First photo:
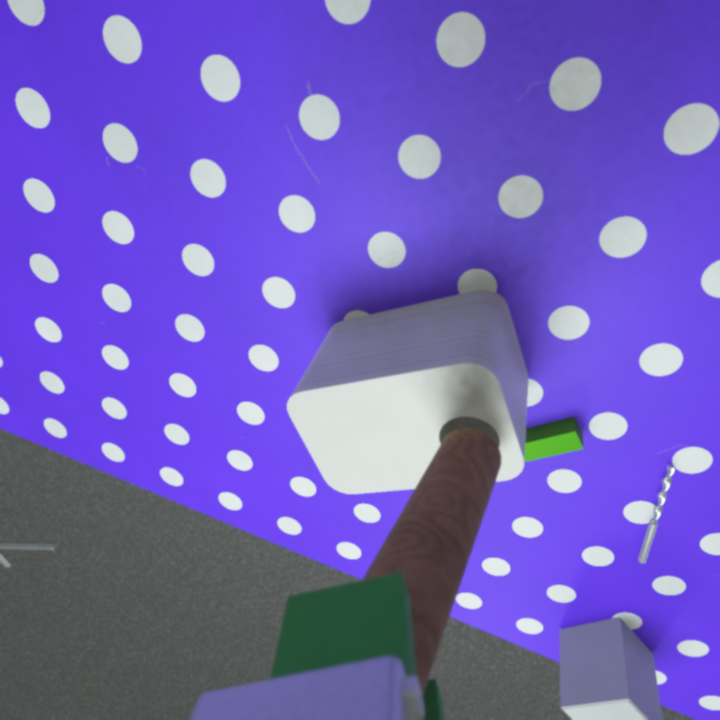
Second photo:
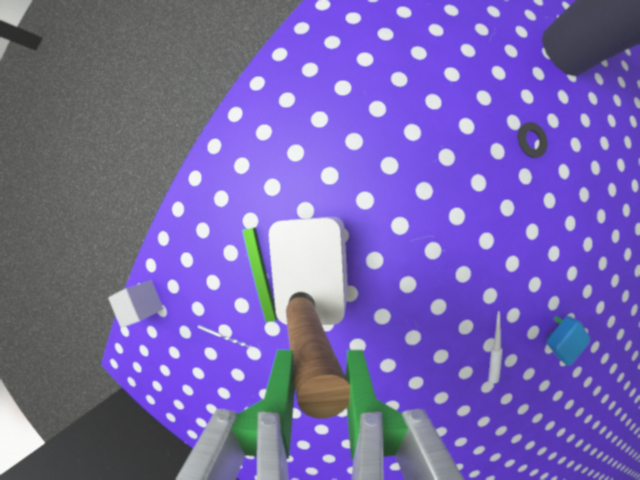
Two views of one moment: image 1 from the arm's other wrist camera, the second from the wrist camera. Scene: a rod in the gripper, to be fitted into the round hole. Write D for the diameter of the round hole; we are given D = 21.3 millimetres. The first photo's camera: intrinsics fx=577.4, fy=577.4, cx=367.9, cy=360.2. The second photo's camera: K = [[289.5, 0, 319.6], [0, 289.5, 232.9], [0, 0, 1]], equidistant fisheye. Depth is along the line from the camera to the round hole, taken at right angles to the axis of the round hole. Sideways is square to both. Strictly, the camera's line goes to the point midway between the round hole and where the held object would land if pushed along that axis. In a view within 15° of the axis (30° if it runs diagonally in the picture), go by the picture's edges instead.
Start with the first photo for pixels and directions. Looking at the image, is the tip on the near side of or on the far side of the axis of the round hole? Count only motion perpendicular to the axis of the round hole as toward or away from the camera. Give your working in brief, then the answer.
The first photo: tip at (470, 456), round hole at (468, 440)
The second photo: tip at (300, 311), round hole at (301, 304)
Let g be the gap along the axis, d the offset away from the first photo's camera, and s the offset to the right in the first photo
s ≈ 1.3 mm
In the first photo it looks 5.4 mm out along the axis: 0.67 g + 0.74 d = 5.4
In the second photo it looks 1.4 mm across the axis (right is positive): -0.98 d + 0.21 s = 1.4
Solving: g = 9.3 mm, d = -1.1 mm
So: Near side

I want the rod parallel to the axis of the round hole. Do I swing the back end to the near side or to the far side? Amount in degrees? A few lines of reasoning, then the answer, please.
If it were straight, the rod would be seen about 44° from end-on
It's seen about 29° from end-on
Its back end leans 44 - 29 = 15° to the near side, so its tip points to the far side
So: Far side, 15°
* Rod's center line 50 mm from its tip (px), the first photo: (430, 542)
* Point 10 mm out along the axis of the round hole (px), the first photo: (465, 459)
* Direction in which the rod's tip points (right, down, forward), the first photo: [0.36, -0.30, 0.88]
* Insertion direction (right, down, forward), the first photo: [0.25, -0.56, 0.79]
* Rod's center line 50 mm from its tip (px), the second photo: (307, 337)
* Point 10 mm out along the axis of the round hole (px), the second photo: (298, 309)
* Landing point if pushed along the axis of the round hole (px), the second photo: (302, 306)
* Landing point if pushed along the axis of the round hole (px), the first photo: (473, 438)

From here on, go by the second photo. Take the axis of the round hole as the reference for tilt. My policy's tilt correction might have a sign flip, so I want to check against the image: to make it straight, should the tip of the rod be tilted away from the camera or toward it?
The tip should be tilted toward the camera.

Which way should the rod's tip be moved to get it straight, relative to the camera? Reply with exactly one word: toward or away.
toward
